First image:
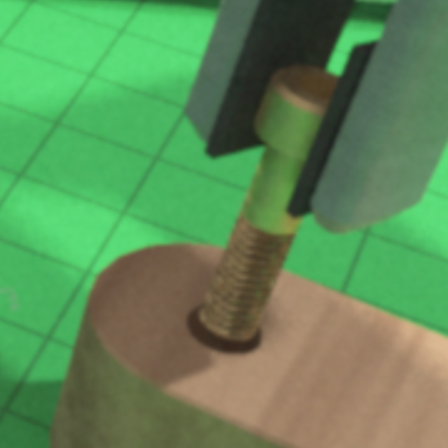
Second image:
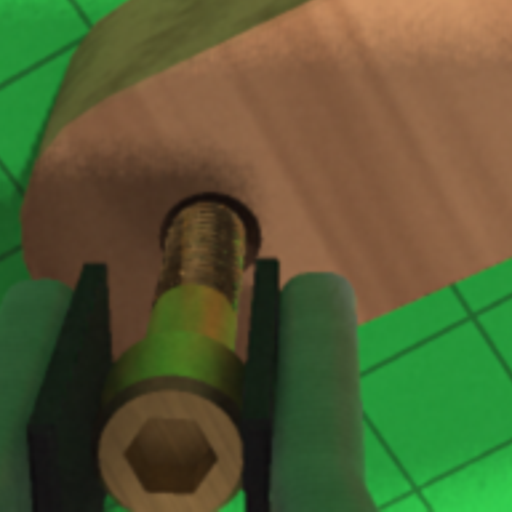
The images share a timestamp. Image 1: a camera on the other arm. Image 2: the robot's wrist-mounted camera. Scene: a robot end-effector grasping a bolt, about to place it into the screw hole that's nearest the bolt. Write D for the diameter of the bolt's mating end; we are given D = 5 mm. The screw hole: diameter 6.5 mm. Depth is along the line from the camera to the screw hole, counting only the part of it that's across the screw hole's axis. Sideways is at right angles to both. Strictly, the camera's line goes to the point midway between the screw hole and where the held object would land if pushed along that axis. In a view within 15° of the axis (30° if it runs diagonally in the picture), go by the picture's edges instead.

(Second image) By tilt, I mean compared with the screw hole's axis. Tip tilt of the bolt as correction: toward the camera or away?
As correction, the tip should be tilted 6° toward the camera.

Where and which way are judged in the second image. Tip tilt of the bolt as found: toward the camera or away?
As found, the tip is tilted 6° away from the camera.

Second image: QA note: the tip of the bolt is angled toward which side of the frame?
Right

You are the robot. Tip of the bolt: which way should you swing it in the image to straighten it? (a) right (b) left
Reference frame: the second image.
b

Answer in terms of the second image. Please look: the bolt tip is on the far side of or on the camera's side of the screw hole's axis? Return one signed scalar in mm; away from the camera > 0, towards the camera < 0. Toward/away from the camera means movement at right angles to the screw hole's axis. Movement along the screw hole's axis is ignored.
-0.3
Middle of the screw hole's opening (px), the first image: (224, 329)
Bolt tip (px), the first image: (227, 323)
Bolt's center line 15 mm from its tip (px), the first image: (286, 177)
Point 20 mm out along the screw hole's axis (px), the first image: (290, 139)
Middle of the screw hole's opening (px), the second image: (210, 238)
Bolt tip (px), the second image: (207, 237)
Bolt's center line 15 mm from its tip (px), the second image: (186, 362)
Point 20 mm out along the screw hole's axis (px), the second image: (192, 452)
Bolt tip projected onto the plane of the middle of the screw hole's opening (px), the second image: (207, 233)
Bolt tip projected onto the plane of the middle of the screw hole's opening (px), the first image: (226, 326)

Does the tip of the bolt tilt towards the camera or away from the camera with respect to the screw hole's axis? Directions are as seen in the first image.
Towards

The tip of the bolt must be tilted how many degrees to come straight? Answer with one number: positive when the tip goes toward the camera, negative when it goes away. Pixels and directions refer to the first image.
-6°
